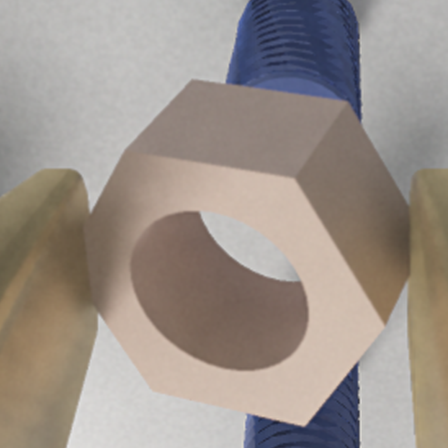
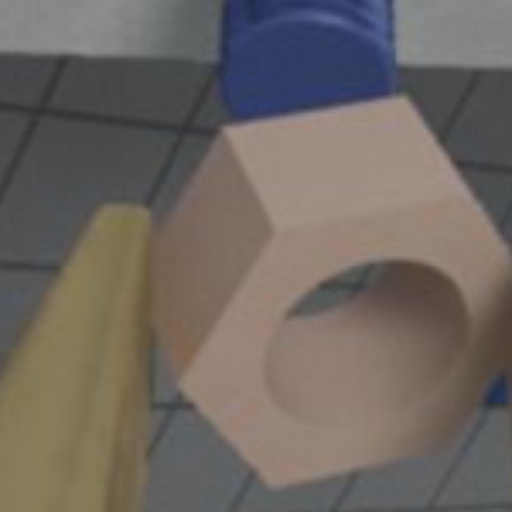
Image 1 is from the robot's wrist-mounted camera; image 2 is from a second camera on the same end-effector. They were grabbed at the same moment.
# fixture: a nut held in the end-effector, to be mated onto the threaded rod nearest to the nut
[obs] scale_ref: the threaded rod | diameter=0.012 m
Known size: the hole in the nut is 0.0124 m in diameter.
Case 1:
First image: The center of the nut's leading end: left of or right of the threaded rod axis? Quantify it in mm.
left, 0.5 mm
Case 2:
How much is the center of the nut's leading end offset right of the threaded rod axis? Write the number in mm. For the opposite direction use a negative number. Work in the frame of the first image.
-0.5
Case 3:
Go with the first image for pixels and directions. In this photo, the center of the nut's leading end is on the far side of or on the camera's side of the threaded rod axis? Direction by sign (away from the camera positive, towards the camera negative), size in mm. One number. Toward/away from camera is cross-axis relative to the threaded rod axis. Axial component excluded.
-1.0
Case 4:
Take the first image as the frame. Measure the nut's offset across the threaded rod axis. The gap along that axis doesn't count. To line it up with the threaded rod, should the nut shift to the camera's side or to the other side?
the other side
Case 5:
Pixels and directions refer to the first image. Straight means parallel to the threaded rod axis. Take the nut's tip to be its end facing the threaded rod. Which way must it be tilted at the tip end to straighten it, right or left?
left
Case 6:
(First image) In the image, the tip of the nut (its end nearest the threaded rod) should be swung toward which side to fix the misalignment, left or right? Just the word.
left
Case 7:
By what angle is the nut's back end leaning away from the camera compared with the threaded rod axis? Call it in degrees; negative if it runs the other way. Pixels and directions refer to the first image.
6.6
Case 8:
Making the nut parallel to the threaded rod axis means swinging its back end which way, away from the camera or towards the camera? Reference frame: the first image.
towards
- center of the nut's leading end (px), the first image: [276, 208]
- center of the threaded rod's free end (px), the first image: [289, 139]
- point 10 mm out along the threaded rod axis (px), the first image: [284, 199]
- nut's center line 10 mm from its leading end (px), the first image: [219, 291]
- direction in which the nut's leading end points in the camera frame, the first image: [0.32, -0.46, 0.83]
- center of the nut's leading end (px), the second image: [310, 238]
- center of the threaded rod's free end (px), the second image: [307, 87]
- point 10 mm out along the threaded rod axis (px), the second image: [305, 188]
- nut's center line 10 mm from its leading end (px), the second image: [366, 344]
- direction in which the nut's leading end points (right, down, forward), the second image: [-0.32, -0.55, 0.77]
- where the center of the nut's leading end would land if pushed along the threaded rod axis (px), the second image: [312, 100]
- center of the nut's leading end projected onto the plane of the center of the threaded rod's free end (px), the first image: [284, 127]
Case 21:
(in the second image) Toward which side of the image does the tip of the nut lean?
Left
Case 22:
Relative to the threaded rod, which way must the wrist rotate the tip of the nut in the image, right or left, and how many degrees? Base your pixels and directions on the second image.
Right, 18.8 degrees
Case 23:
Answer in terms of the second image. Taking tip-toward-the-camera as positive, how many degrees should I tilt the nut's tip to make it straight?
4.2 degrees
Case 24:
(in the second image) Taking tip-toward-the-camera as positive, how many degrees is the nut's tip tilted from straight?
-4.2 degrees
